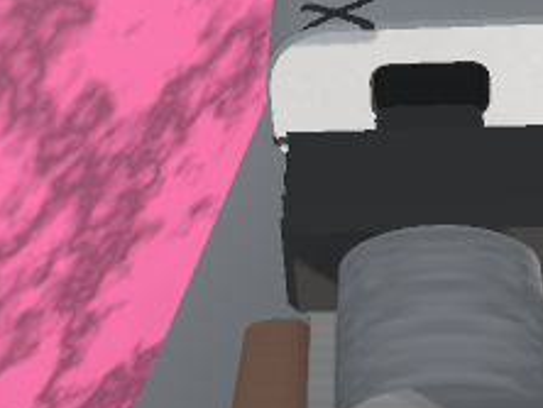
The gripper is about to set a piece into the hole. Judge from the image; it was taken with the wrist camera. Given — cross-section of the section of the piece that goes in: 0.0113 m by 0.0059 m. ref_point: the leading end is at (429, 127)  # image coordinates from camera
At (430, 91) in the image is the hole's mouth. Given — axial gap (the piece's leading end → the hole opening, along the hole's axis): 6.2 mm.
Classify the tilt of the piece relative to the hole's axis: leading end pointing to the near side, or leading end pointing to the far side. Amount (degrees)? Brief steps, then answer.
If it were straight, the piece would be seen about 39° from end-on
It's seen about 38° from end-on
Its rear end leans 39 - 38 = 1° to the near side, so its leading end points to the far side
So: Far side, 1°
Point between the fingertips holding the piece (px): (443, 344)
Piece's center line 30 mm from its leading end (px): (444, 346)
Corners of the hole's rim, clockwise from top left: (373, 67), (485, 63), (485, 114), (375, 117)
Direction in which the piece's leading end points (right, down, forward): [0.02, -0.48, 0.87]
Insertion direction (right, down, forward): [0.02, -0.49, 0.87]
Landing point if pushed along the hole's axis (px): (426, 91)
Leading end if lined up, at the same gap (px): (432, 127)
